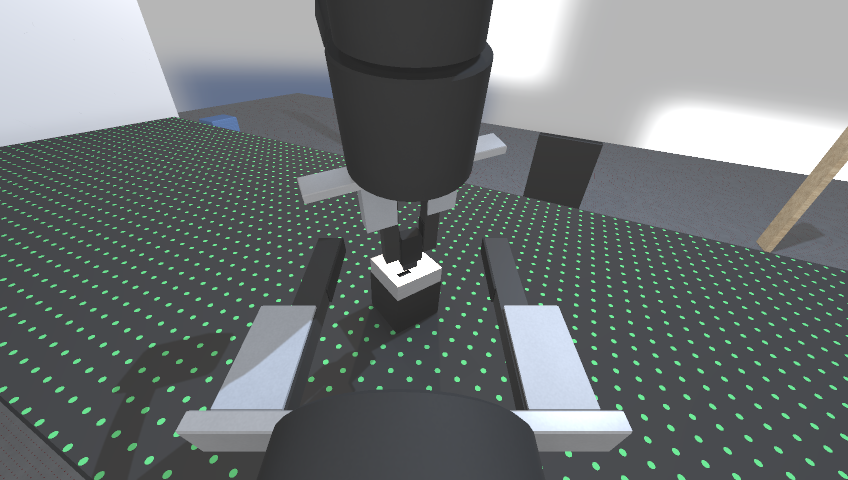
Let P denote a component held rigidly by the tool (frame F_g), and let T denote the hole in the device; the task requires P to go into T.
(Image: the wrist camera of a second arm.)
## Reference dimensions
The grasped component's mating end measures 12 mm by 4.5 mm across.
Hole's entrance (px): (404, 273)
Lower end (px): (409, 266)
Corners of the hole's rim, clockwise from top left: (396, 274), (408, 269), (411, 272), (399, 277)
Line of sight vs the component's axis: 35°
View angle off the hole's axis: 50°
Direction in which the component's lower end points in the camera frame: [-0.04, 0.64, 0.77]
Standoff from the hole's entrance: 9.2 mm
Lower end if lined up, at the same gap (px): (404, 265)
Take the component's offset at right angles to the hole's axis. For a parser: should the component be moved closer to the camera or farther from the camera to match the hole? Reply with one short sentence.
It should be moved farther from the camera.
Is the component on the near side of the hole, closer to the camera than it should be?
Yes
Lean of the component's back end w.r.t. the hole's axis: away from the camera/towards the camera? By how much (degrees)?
16° towards
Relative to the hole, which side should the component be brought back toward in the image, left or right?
Left
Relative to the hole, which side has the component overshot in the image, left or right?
Right
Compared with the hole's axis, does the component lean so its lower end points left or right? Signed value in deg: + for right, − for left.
1
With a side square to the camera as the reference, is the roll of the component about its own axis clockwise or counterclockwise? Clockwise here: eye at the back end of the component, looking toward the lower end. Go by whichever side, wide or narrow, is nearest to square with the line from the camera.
Counterclockwise
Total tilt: 16°
